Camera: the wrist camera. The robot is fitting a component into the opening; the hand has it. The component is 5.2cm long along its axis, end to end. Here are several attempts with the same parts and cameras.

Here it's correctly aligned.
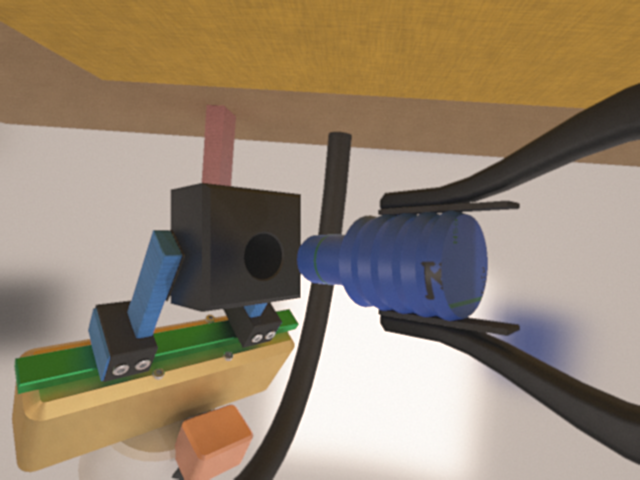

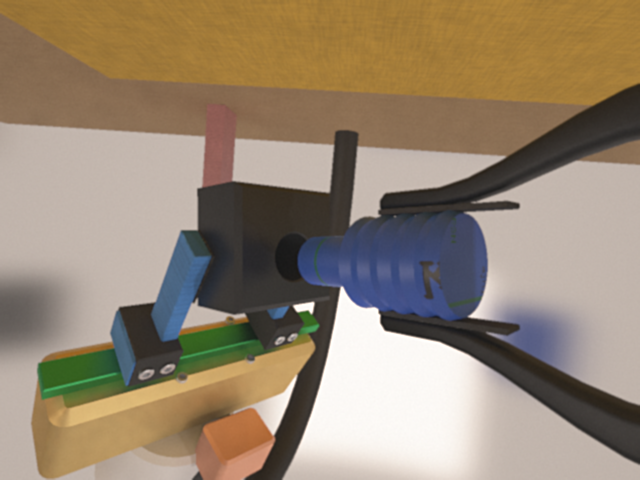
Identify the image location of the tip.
x=315, y=260
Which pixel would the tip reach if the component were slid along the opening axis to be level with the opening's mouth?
x=285, y=259
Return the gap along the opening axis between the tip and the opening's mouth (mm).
15.5

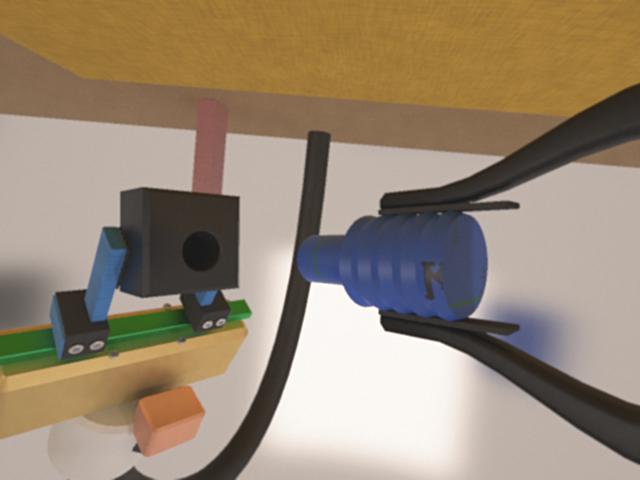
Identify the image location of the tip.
x=314, y=258
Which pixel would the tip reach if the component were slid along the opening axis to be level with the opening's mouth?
x=213, y=251
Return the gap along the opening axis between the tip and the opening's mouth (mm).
63.3

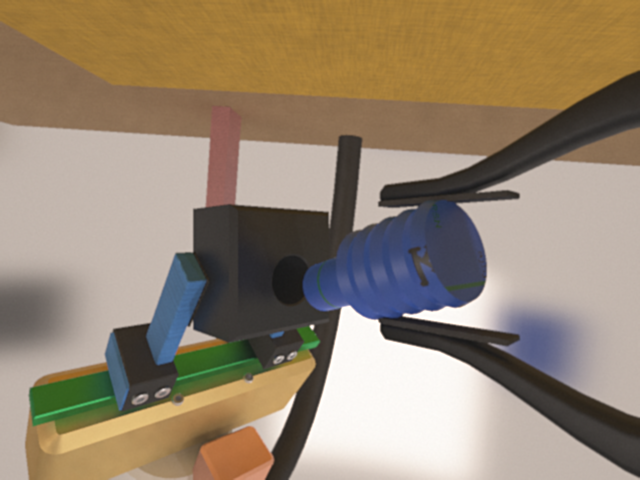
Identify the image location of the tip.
x=321, y=287
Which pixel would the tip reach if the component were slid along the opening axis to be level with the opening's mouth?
x=294, y=284
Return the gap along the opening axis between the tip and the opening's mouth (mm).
13.7

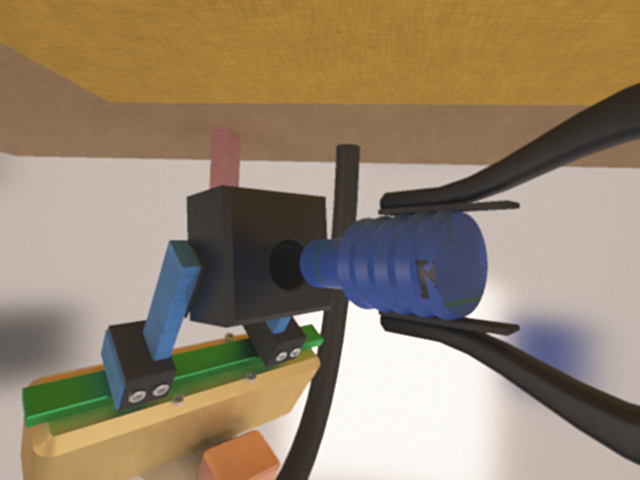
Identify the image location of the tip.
x=317, y=263
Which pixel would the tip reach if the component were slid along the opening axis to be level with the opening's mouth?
x=297, y=263
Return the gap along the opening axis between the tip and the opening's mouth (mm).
10.1

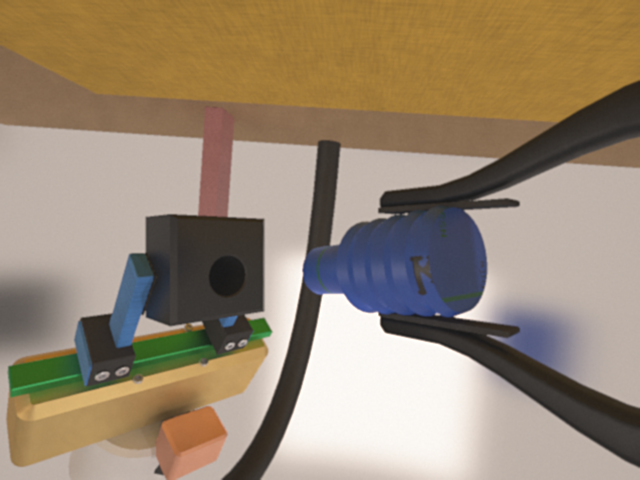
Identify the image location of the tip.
x=320, y=270
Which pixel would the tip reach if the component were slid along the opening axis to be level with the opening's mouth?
x=232, y=264
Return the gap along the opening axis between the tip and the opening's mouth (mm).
53.9

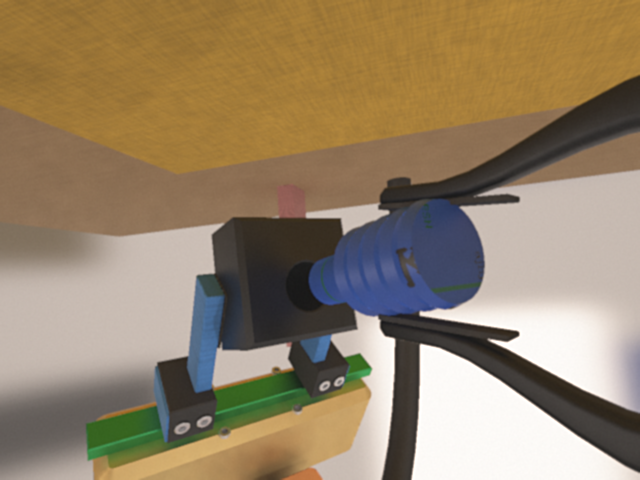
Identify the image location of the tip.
x=328, y=281
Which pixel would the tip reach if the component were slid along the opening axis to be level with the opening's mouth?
x=314, y=284
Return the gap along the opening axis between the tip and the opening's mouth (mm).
8.9

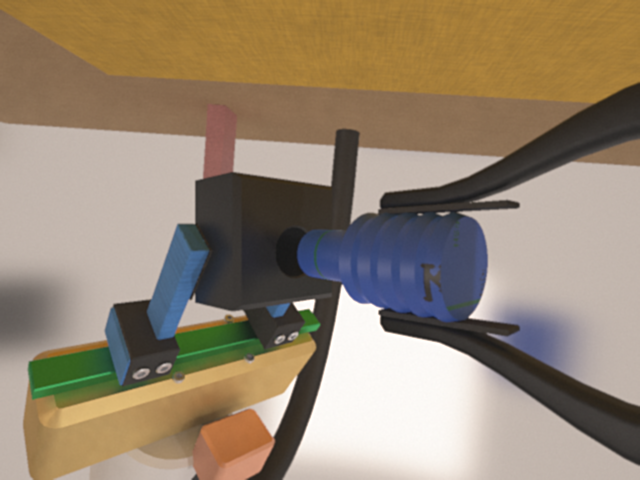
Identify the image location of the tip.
x=314, y=252
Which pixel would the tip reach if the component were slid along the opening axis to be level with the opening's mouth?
x=292, y=252
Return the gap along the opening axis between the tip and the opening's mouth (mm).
11.3
